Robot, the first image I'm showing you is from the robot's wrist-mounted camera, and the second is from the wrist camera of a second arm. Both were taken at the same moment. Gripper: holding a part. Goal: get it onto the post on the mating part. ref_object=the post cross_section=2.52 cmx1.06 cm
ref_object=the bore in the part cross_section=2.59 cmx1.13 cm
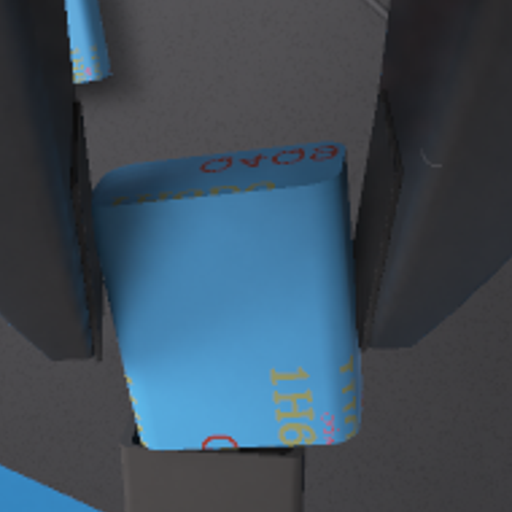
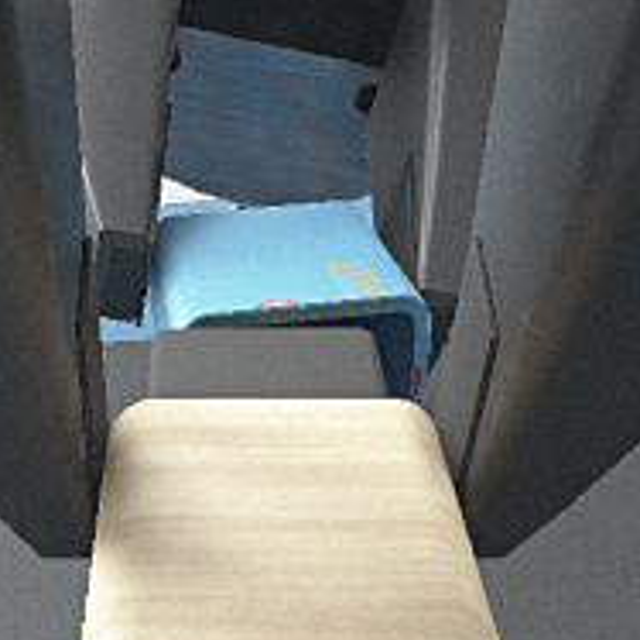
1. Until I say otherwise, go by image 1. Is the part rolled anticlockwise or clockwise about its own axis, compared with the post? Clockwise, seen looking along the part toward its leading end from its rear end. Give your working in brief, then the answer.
Across its leading end, its midline runs from (148, 423) to (361, 413)
Matched to the post, that would run from (147, 425) to (361, 411)
So it's rolled about 2° clockwise
Answer: clockwise

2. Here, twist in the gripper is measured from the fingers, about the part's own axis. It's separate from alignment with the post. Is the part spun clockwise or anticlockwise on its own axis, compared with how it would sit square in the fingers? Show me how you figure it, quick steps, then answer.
Across its leading end, its midline runs from (148, 423) to (361, 413)
Square in the fingers, that would run from (145, 435) to (360, 401)
So it's rolled about 13° clockwise
Answer: clockwise

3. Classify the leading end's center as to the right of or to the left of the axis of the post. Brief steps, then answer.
Leading end at (251, 418), post at (214, 431)
Gap along the axis ≈ 2.2 mm
Pushed straight on, it lands at (251, 432)
Its miss has a component of 36.9 px to the right
Scale that way ≈ 7.25 px/mm
Offset = 36.9 / 7.25 = 5.1 mm
Answer: right

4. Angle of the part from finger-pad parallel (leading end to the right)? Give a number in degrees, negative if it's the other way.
+8

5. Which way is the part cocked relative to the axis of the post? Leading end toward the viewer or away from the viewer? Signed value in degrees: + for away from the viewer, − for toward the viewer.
-1
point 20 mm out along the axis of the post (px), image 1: (213, 296)
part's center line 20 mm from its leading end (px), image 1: (231, 280)
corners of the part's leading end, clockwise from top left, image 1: (159, 396), (365, 385), (358, 444), (135, 452)
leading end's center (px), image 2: (305, 368)
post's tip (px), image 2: (262, 374)
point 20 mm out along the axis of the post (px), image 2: (256, 305)
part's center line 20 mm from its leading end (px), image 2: (273, 302)
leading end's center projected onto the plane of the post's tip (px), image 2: (306, 376)

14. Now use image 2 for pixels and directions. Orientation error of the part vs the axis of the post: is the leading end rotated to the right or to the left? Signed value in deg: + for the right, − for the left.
+8
